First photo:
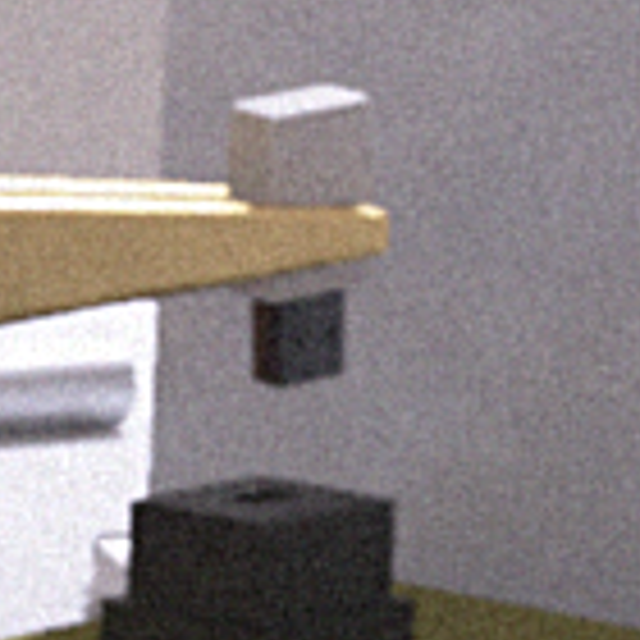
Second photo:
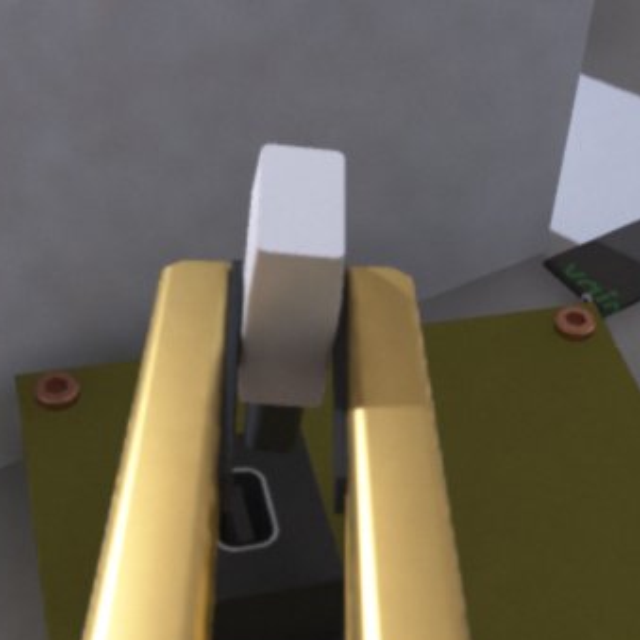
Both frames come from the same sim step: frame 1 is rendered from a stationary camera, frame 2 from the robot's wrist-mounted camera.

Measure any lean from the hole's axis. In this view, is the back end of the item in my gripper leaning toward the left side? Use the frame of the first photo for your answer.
Yes
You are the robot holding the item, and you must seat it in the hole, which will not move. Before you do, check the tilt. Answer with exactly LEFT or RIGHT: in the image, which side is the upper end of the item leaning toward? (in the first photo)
LEFT
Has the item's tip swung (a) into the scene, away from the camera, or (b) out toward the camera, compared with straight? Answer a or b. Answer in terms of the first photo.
a
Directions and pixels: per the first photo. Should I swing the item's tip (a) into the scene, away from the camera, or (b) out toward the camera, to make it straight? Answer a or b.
b
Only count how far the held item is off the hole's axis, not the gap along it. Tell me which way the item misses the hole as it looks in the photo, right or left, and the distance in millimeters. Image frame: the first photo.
Right, 3.3 millimeters
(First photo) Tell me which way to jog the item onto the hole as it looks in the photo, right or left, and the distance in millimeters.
Left, 3.3 millimeters
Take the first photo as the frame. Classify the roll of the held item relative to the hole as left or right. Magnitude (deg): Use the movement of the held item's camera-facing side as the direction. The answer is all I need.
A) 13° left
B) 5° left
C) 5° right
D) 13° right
A
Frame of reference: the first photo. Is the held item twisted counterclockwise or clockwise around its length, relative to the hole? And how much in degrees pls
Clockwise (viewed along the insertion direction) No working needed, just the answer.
clockwise, 13°
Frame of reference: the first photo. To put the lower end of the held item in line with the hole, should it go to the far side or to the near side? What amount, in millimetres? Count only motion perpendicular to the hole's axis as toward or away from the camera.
far side, 1.9 mm
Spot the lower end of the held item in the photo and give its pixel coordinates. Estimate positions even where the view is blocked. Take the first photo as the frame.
(297,376)
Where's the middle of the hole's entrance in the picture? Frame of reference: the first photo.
(263,498)
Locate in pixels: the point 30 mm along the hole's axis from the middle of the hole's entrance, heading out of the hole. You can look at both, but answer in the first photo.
(275,242)
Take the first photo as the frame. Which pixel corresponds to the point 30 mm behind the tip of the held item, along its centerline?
(300,122)
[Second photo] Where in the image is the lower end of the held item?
(271,413)
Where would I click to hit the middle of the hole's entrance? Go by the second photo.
(239,508)
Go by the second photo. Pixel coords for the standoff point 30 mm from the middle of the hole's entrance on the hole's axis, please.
(237,317)
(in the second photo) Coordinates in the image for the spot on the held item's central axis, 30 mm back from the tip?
(299,218)
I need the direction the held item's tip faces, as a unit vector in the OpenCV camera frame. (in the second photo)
[-0.16, 0.59, 0.79]
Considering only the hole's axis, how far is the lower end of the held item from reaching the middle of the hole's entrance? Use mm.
14.8 mm
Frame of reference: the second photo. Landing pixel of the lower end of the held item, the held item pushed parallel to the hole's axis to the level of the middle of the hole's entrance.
(270,501)
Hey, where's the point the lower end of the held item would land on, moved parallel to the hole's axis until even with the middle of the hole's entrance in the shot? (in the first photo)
(291,502)
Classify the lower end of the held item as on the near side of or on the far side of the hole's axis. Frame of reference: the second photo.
far side
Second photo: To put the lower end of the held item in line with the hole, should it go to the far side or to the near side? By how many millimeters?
near side, 1.1 mm
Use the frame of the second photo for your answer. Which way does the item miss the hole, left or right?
right
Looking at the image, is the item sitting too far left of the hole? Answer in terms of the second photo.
No
